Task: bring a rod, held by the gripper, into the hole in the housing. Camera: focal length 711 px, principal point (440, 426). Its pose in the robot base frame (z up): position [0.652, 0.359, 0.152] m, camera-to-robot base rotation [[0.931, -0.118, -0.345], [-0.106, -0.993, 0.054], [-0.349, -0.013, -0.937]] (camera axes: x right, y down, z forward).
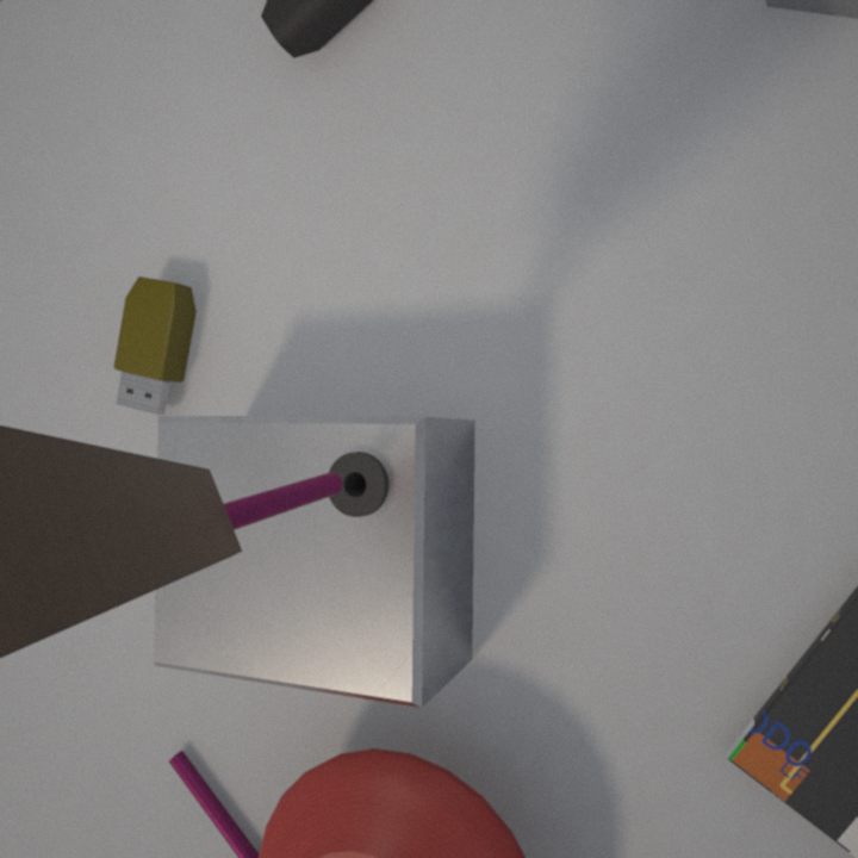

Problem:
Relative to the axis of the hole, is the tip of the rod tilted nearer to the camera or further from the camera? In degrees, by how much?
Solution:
nearer, 5°
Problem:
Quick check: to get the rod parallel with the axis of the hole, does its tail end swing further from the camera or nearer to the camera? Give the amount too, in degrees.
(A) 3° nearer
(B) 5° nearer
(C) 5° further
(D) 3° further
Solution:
B
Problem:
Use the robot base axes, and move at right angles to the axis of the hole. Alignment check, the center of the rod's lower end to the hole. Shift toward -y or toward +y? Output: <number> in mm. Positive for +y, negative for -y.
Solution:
-1
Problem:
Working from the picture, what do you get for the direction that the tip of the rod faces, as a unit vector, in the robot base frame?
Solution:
[0.09, 0.11, -0.99]
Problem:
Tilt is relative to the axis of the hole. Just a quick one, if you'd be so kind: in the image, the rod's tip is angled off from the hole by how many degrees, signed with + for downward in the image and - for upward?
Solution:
-6°
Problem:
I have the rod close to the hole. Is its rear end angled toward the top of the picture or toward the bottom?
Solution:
Bottom
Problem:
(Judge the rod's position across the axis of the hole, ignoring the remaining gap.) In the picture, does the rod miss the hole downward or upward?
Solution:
It misses upward in the picture.
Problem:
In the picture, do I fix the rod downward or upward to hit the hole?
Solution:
Fix it downward in the picture.
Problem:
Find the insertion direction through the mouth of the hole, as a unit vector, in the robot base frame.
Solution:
[0.00, 0.00, -1.00]
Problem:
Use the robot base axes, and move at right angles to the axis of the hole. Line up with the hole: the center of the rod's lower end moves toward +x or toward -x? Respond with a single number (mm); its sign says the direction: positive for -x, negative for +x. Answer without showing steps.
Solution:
0
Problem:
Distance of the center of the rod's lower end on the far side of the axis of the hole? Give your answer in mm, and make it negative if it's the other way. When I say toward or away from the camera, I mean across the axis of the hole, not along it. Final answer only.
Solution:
0
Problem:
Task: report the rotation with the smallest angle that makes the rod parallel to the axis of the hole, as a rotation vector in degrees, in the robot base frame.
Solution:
[-6, 5, 0]
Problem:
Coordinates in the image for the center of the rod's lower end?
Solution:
(332, 483)
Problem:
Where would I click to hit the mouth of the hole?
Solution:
(355, 484)
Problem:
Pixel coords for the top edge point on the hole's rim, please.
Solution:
(353, 472)
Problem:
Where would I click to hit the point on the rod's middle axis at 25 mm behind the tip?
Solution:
(236, 514)
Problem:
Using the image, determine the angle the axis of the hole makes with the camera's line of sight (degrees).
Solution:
28°
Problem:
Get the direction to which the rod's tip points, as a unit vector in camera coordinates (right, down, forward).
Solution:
[0.42, -0.11, 0.90]
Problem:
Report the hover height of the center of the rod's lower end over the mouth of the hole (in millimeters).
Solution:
8 mm
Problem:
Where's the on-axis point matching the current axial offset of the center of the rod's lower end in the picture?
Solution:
(334, 487)
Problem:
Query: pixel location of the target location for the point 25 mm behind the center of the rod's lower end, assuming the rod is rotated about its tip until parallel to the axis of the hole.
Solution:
(246, 494)
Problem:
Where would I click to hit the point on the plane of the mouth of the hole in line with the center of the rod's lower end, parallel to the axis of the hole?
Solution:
(353, 480)
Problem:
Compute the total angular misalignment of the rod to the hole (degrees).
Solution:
8°
